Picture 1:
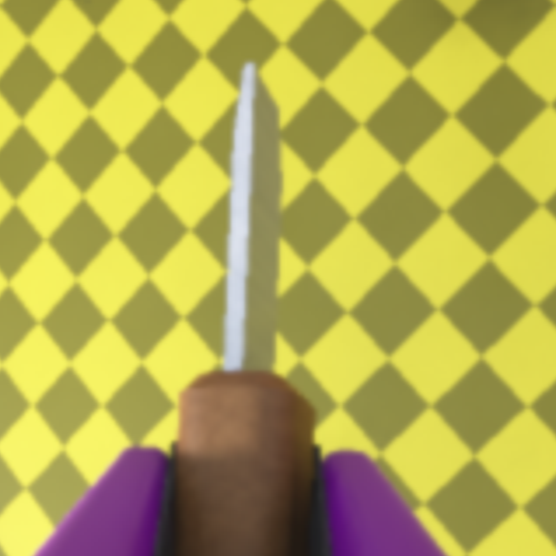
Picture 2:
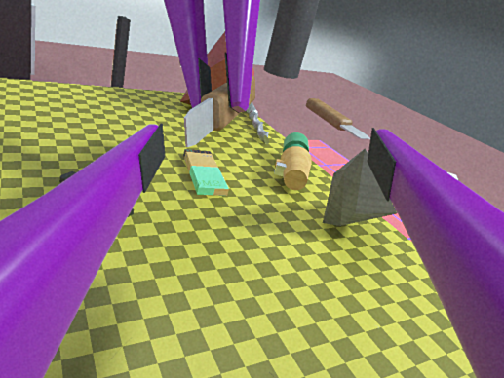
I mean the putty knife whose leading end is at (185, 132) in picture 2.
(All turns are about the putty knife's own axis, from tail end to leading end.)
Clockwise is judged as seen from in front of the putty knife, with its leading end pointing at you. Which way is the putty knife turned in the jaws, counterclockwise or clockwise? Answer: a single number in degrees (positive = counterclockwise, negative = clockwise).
-13
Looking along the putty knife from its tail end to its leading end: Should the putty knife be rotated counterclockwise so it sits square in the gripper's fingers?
No
